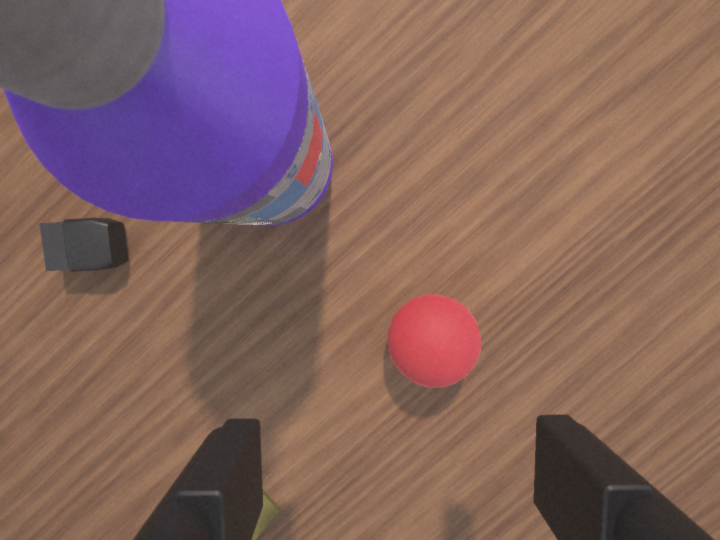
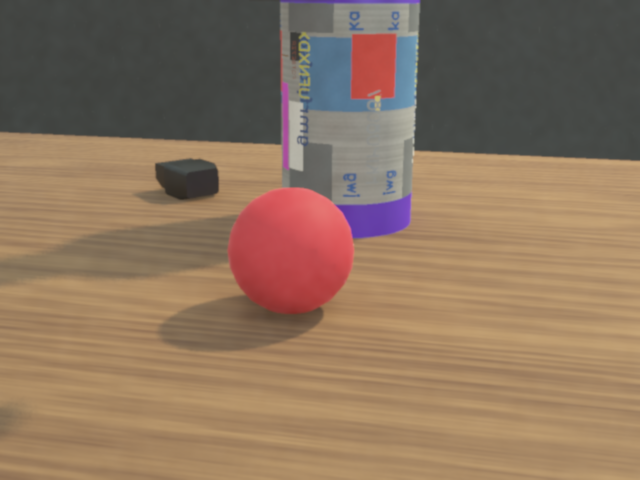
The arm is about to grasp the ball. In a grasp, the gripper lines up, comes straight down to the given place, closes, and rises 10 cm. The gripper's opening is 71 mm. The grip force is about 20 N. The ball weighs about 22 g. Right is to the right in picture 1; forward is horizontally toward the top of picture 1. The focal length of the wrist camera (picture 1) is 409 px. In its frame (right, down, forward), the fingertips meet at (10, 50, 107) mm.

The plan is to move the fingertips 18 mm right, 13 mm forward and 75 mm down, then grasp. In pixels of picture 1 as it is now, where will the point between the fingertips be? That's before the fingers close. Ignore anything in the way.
(421, 338)

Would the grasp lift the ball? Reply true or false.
true
